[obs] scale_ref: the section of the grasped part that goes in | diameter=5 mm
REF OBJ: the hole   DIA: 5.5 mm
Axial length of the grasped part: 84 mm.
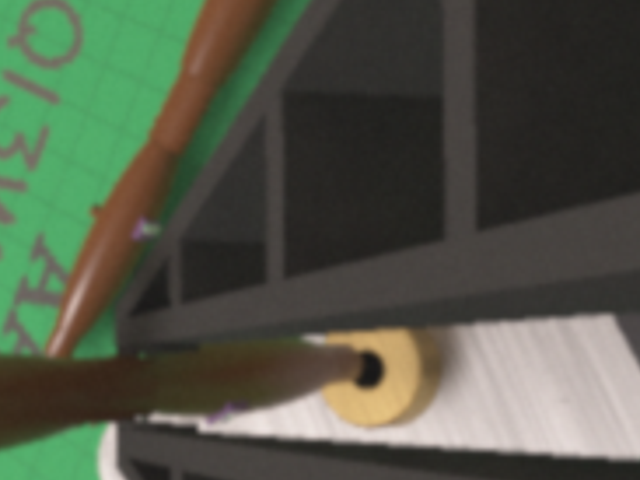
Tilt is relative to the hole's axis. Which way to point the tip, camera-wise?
Away from the camera.

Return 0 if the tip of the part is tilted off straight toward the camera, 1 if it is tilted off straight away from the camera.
0

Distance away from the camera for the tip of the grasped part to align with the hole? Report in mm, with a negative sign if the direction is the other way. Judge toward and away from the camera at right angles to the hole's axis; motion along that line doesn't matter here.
2

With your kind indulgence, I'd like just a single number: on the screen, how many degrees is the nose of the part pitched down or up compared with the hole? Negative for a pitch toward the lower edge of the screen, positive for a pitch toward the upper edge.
+4°

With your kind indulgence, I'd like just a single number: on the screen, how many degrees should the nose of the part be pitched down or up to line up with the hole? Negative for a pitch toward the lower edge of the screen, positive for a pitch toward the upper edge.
-4°
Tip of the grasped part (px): (345, 362)
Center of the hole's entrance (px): (366, 370)
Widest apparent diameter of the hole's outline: 42 px
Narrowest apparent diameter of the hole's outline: 38 px
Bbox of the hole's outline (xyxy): [347, 348, 386, 391]
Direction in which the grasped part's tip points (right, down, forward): [0.73, -0.06, 0.68]
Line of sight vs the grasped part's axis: 34°
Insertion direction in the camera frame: [0.68, 0.02, 0.74]
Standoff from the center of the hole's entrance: 10 mm
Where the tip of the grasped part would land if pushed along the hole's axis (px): (382, 363)
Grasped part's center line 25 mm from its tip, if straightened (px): (233, 360)
